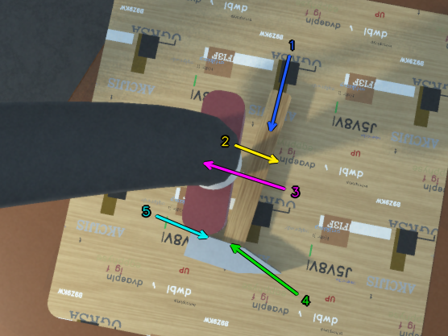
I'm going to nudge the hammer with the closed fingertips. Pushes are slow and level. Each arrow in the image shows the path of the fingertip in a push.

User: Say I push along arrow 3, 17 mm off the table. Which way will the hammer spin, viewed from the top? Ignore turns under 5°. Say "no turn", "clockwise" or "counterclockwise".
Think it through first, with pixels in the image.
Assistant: The push goes from (284, 188) to (205, 163).
In the image, it goes mostly left.
The center of mass is at (229, 246).
The push's line passes above the center of mass.
Pushing left, above the center of mass, turns it counterclockwise.
Answer: counterclockwise
